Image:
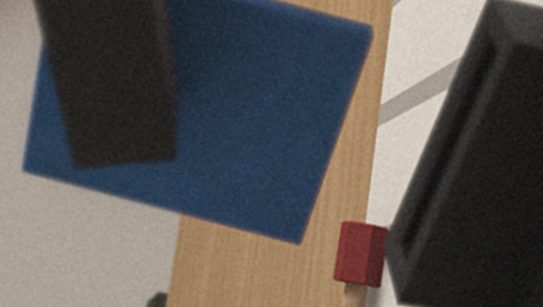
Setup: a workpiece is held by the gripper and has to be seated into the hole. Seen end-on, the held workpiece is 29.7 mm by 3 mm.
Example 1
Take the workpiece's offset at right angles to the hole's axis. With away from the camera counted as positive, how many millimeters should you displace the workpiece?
1.0 mm
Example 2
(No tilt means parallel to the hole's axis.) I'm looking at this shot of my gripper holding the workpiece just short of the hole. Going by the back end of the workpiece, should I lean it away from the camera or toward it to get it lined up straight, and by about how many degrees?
Toward the camera, 7°
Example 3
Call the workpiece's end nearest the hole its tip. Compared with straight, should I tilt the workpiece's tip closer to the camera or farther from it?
Farther from the camera.
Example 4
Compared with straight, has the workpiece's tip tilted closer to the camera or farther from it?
Closer to the camera.
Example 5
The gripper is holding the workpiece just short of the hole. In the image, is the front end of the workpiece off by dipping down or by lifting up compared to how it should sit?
down
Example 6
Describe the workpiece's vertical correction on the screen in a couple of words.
Move it up
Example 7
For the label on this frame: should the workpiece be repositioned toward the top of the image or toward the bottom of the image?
Top
